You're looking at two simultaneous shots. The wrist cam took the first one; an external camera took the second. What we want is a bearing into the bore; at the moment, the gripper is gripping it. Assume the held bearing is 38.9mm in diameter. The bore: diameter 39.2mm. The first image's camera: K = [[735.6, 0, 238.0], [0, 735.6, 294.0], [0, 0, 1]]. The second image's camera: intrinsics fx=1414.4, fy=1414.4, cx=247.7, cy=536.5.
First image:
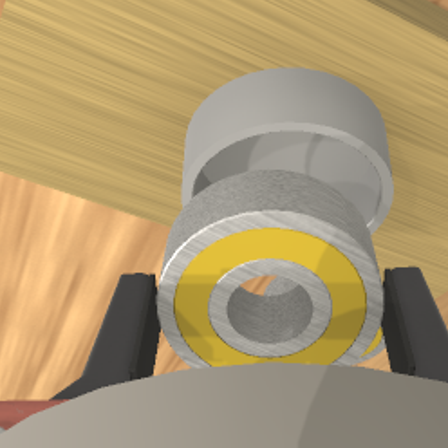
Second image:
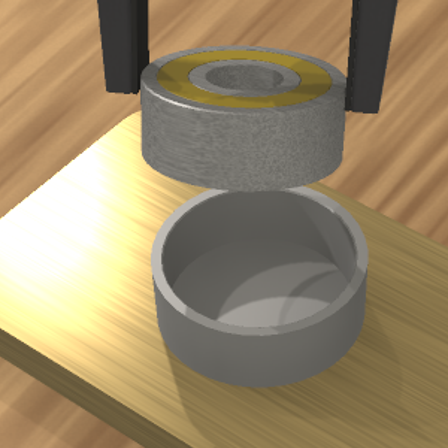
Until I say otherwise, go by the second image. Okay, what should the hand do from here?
Tilt the bearing's rear end 3.8° to the left and 19.4° toward the viewer, pivoting on its leading end. Shift the bearing 2.7 mm to the right and 6.8 mm toward the viewer. Then slide it straight in.
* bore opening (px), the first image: (286, 201)
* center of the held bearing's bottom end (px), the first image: (268, 263)
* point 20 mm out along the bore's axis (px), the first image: (288, 279)
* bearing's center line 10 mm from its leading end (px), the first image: (269, 295)
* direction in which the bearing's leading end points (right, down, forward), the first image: [0.02, -0.59, 0.81]
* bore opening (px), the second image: (259, 254)
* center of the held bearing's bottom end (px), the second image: (242, 151)
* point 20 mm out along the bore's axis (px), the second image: (257, 178)
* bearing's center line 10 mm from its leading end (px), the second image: (243, 100)
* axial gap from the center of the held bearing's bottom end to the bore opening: 20.7 mm
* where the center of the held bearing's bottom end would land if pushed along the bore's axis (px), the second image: (245, 231)
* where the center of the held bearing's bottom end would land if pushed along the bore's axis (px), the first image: (268, 181)
